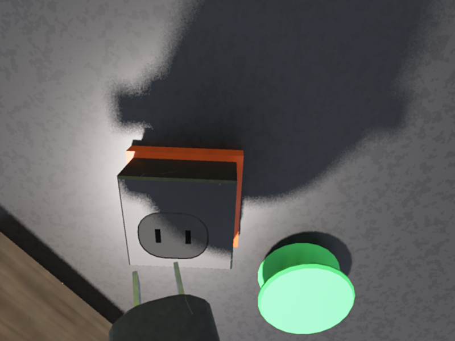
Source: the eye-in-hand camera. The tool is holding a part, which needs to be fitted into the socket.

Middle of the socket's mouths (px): (173, 236)
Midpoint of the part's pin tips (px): (156, 271)
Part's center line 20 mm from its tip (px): (164, 333)
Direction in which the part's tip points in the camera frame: [-0.30, -0.54, 0.78]
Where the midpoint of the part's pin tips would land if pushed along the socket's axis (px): (172, 224)
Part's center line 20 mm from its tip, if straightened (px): (137, 329)
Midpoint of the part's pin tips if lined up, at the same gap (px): (157, 286)
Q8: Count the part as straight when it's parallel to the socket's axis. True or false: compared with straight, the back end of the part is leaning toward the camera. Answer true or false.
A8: false
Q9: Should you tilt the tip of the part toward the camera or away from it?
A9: away
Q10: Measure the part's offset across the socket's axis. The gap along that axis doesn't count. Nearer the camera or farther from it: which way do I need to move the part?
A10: Farther from it.
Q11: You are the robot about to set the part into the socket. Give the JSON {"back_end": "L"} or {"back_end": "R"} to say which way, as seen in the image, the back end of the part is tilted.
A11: {"back_end": "R"}
